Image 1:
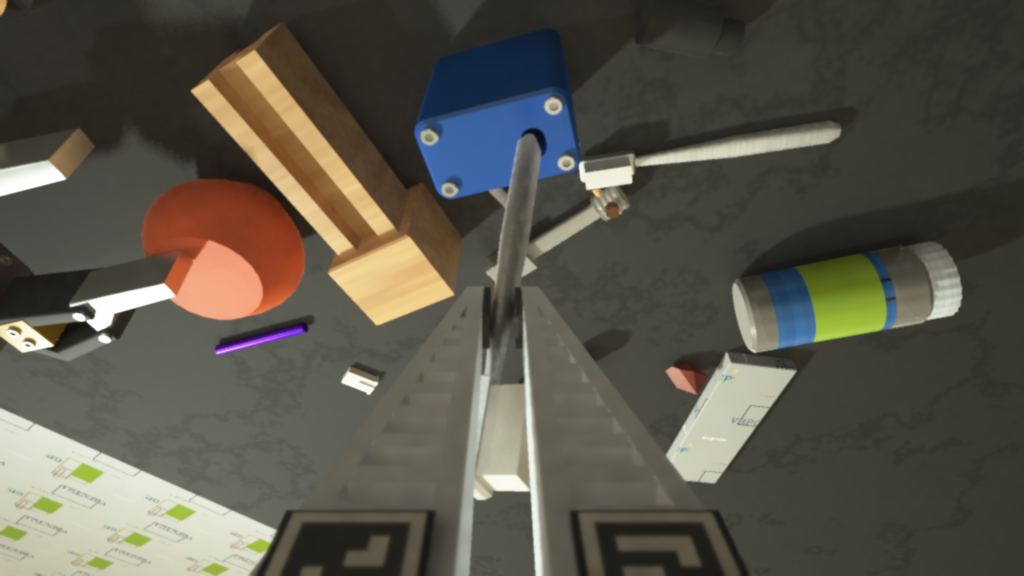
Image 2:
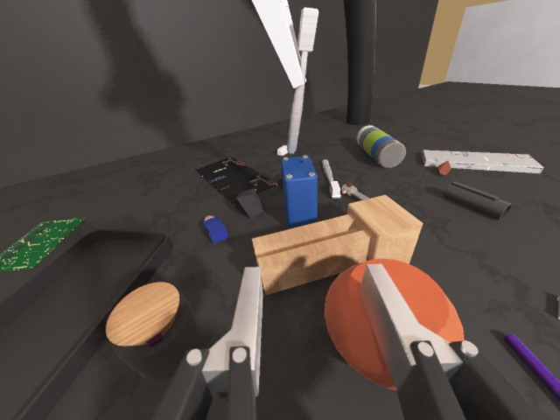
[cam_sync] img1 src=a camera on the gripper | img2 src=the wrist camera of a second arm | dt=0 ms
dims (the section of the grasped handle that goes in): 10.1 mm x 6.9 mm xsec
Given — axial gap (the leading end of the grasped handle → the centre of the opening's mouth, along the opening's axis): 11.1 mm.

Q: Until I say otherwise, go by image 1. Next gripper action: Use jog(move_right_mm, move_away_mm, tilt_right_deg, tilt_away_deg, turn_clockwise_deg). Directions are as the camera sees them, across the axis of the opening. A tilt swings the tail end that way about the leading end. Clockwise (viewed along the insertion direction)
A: jog(1.2, 6.6, 7, -12, 4)
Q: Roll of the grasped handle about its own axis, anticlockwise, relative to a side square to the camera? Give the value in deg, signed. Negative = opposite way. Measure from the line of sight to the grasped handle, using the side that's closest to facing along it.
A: 25
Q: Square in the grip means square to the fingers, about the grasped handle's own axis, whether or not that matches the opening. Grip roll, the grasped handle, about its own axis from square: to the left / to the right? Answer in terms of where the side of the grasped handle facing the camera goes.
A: Left
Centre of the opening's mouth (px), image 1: (533, 143)
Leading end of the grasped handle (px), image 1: (530, 141)
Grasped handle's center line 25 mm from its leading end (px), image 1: (522, 193)
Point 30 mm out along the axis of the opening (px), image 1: (535, 188)
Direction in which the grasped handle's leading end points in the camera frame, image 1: [0.13, -0.79, 0.60]
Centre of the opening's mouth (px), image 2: (297, 161)
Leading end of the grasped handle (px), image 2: (290, 152)
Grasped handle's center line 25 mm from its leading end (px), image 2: (293, 130)
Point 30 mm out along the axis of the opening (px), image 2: (296, 134)
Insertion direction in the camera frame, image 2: [0.09, 0.81, 0.57]
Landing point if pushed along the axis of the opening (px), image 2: (291, 162)
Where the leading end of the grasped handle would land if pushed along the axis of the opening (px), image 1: (530, 126)
